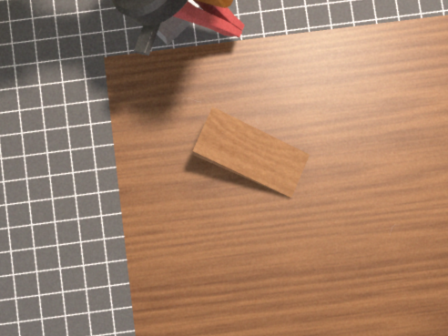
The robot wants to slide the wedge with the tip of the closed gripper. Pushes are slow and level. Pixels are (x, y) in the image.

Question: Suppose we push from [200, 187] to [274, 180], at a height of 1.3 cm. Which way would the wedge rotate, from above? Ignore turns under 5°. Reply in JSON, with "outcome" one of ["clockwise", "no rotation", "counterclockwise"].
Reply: {"outcome": "counterclockwise"}
